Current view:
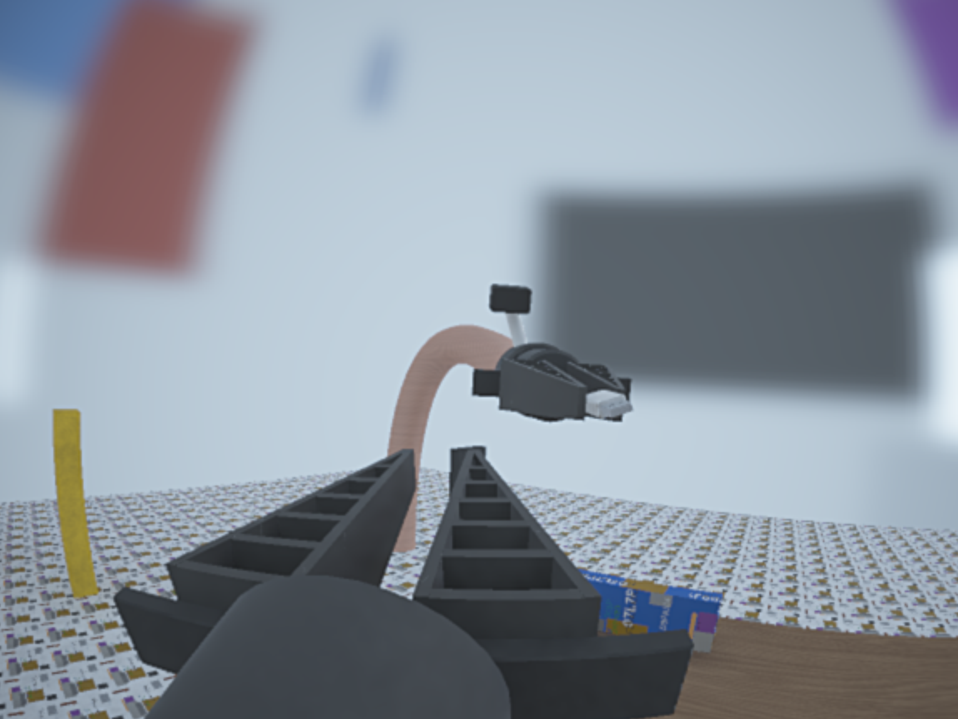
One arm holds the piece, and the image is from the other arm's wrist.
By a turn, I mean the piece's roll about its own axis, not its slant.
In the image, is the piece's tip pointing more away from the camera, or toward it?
Toward
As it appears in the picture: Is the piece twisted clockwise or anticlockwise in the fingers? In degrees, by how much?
Anticlockwise, 19°
